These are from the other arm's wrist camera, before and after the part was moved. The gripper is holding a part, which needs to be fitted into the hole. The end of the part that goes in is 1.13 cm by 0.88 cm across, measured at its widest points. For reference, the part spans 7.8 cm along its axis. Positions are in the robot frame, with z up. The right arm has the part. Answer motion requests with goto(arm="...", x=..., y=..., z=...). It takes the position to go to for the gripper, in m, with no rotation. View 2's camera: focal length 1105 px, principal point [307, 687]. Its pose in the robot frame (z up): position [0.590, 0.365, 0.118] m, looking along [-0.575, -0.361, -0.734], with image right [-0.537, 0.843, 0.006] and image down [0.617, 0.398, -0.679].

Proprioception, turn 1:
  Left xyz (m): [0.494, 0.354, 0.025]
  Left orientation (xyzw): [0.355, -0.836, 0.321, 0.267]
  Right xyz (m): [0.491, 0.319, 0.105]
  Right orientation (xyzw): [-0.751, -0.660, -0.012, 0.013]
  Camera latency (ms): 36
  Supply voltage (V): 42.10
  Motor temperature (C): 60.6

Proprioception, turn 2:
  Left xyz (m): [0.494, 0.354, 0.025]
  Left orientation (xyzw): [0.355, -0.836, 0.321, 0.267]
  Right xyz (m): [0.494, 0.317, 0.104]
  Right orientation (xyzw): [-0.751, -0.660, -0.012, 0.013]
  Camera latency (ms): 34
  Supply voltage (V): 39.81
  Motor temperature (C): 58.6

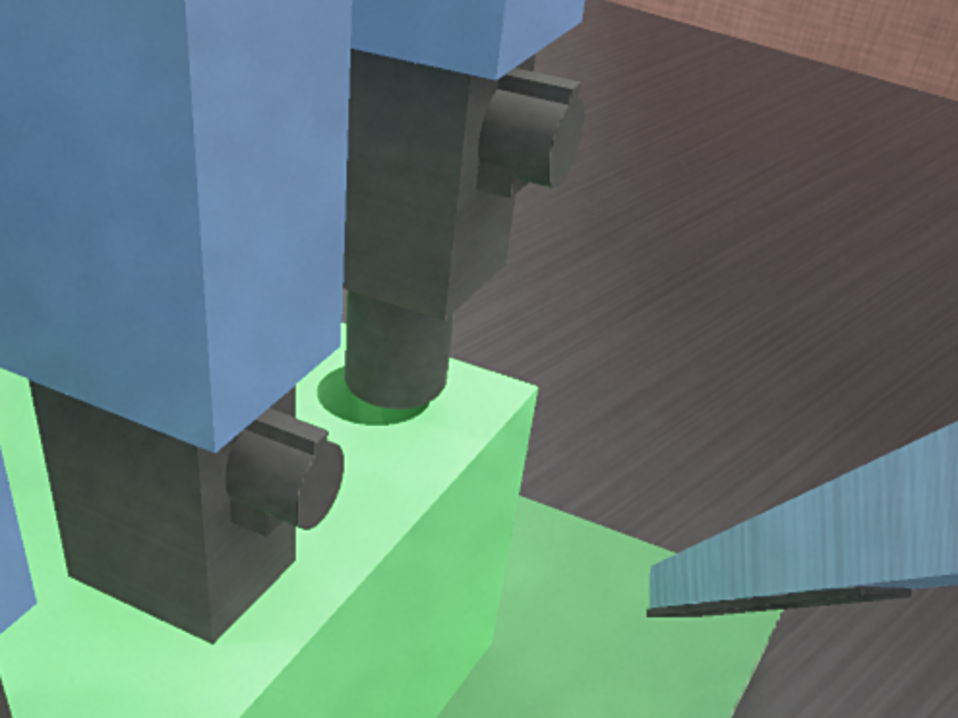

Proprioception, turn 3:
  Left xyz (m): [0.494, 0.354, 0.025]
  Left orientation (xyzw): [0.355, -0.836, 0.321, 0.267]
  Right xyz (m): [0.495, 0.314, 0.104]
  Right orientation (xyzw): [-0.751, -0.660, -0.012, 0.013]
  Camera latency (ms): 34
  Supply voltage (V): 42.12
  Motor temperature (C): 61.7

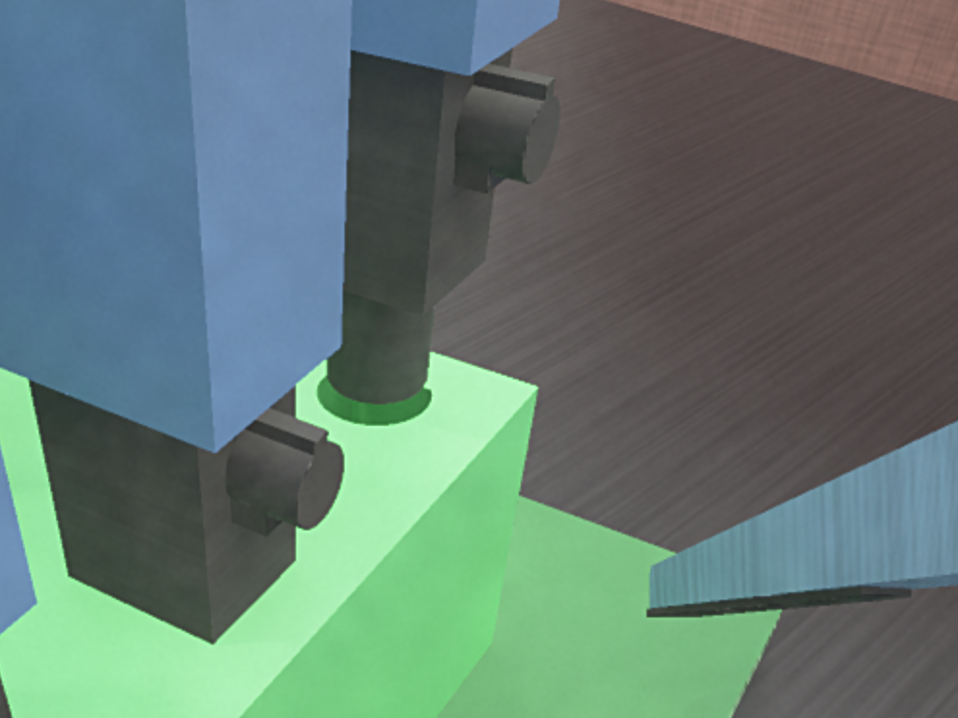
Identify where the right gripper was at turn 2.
[0.494, 0.317, 0.104]
